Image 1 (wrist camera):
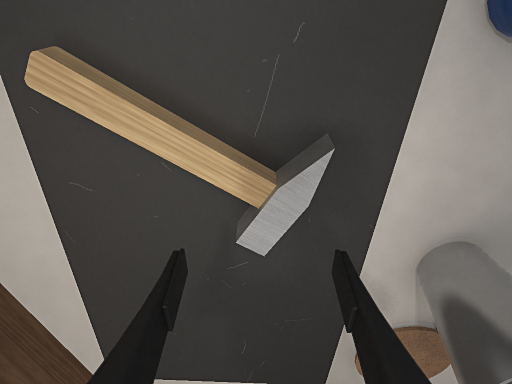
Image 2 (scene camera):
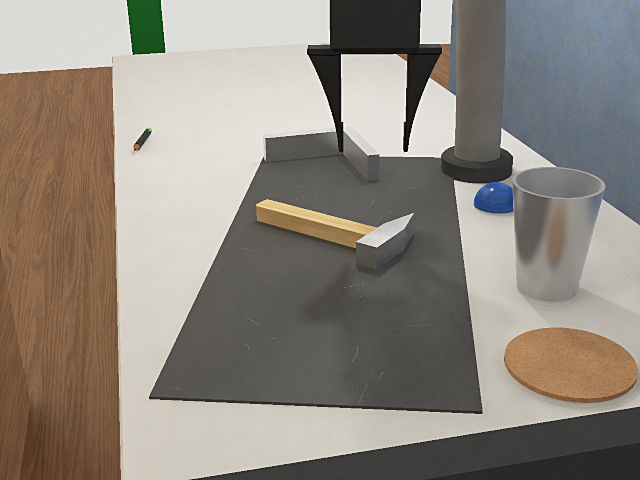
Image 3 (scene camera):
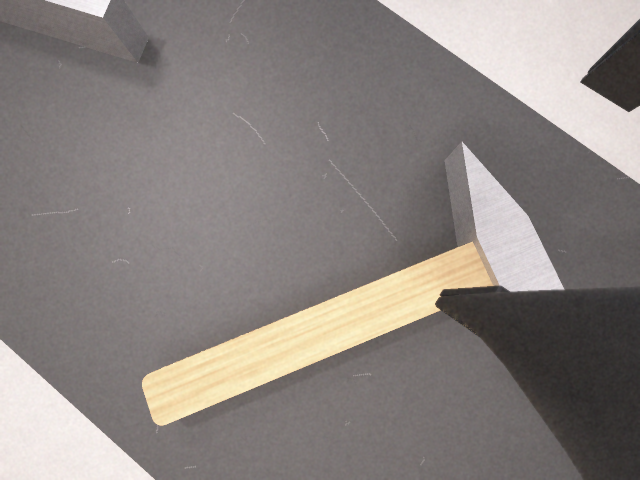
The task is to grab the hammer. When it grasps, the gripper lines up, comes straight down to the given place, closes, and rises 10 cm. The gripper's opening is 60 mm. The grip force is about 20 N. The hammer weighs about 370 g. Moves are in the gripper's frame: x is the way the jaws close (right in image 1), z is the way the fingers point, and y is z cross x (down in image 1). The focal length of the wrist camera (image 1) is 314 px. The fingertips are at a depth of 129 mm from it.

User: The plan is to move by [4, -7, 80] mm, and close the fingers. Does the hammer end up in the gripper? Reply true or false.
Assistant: false

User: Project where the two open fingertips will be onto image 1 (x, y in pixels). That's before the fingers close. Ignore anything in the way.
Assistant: [217, 158] and [315, 158]

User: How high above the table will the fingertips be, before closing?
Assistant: 19 mm
